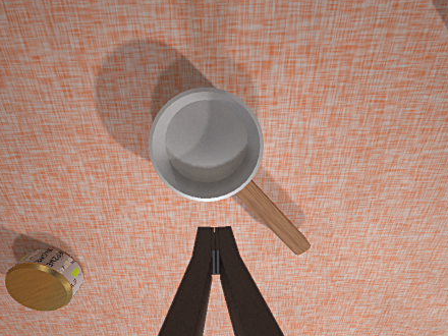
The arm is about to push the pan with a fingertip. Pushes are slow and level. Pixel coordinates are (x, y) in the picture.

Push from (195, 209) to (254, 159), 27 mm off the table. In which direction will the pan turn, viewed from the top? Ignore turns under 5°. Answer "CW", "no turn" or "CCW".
CCW
